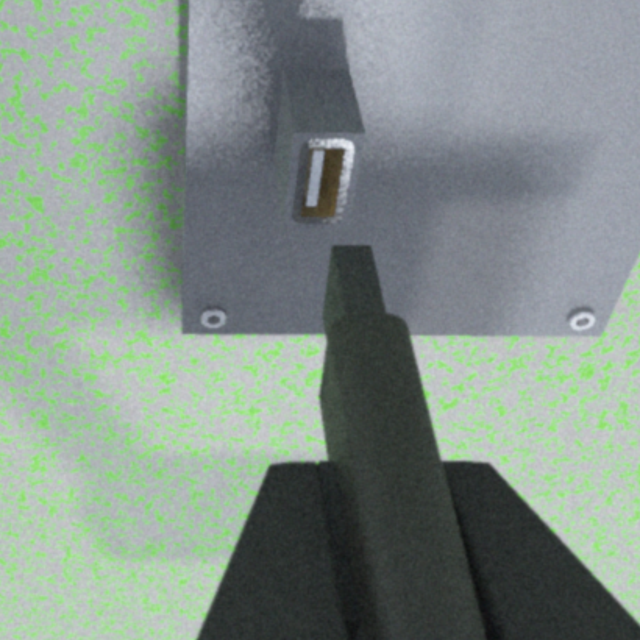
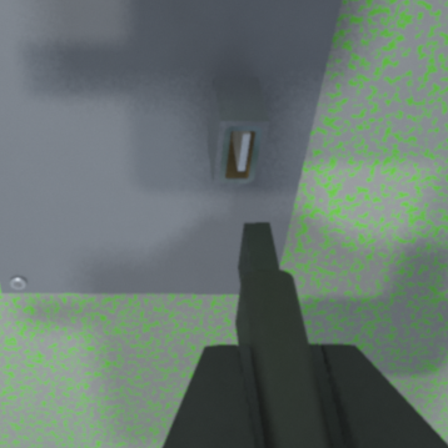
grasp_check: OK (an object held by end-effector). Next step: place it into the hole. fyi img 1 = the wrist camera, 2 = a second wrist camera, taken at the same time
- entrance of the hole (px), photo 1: [322, 183]
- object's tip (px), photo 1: [345, 281]
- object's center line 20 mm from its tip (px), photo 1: [372, 422]
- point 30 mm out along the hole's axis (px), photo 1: [354, 353]
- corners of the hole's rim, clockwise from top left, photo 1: [309, 146], [345, 147], [334, 217], [300, 217]
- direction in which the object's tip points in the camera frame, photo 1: [0.00, -0.66, 0.75]
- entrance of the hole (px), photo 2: [239, 155]
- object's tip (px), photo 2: [253, 245]
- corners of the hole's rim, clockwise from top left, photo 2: [231, 130], [256, 130], [248, 178], [224, 178]
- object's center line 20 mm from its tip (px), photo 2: [270, 341]
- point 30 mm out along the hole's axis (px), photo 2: [261, 272]
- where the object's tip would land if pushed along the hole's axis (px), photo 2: [239, 166]
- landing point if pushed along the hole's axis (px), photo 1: [323, 166]
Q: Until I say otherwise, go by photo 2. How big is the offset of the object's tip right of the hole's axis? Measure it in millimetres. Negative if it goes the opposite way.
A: -1
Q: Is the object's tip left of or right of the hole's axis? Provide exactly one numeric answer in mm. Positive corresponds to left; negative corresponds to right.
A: 1
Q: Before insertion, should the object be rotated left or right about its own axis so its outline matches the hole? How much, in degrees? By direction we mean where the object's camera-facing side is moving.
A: 1.2° right
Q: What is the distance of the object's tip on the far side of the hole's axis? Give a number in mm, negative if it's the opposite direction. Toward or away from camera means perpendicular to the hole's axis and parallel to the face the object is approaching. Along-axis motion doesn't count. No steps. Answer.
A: 3
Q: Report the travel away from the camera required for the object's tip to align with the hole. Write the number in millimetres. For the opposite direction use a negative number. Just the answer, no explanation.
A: -3
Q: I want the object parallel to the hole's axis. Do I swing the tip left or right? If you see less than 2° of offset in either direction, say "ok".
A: ok
